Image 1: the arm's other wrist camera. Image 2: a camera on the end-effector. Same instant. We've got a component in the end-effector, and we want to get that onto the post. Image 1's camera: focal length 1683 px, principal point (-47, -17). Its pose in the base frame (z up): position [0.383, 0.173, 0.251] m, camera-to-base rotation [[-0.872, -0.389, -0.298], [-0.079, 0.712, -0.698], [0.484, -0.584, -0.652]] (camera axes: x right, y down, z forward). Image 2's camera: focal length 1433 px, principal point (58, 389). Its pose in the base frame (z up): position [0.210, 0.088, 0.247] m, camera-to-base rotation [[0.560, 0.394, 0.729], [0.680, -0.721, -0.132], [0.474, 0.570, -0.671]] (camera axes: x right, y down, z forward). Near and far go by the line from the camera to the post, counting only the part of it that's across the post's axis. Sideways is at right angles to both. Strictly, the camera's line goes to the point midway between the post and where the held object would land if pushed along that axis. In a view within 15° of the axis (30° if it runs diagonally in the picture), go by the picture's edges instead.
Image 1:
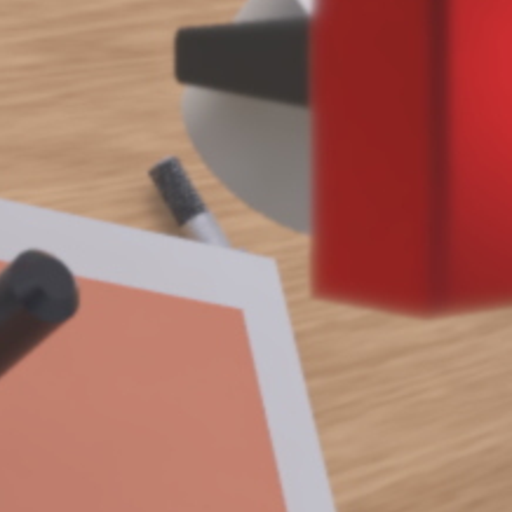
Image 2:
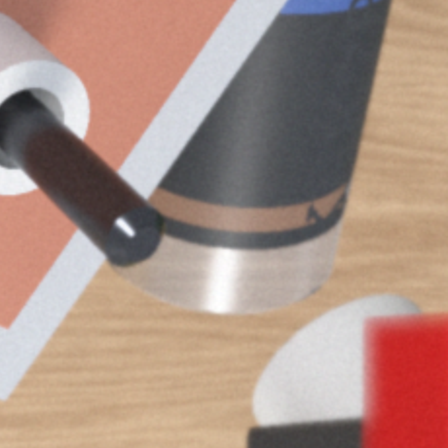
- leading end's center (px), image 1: (279, 152)
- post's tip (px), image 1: (54, 277)
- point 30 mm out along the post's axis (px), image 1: (253, 99)
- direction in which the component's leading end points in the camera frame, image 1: [-0.41, 0.72, 0.56]
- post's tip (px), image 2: (143, 244)
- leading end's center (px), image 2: (336, 364)
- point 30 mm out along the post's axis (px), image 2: (309, 408)
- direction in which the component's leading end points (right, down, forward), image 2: [-0.41, -0.71, 0.58]
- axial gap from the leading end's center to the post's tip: 30.2 mm
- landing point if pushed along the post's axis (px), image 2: (162, 203)
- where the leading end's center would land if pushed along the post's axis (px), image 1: (72, 328)
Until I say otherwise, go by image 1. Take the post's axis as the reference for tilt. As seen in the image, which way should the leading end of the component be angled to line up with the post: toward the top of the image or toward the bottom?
top
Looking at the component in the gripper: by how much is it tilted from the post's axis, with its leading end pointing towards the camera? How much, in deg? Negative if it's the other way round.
4
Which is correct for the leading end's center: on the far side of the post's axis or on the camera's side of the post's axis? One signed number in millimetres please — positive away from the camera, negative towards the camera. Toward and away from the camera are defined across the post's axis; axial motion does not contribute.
-2.4
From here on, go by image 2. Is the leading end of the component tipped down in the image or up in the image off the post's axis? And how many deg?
9° up
